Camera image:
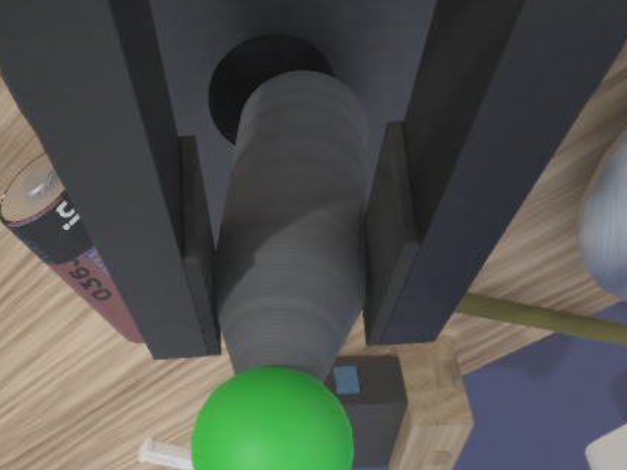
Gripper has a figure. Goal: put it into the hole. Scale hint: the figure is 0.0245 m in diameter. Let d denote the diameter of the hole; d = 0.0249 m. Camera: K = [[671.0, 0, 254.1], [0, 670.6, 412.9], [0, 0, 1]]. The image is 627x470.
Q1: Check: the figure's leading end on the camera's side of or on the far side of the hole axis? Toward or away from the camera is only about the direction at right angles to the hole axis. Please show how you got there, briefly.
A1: Leading end at (303, 131), hole at (272, 99)
Gap along the axis ≈ 6.5 mm
Pushed straight in, it lands at (300, 111)
Its miss has a component of 16.7 px away from the camera
Scale that way ≈ 4.75 px/mm
Offset = 16.7 / 4.75 = 3.5 mm
So: Far side
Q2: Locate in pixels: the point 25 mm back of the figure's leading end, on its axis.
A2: (294, 219)
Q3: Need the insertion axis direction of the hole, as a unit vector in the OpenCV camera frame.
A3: [-0.04, -0.83, 0.55]
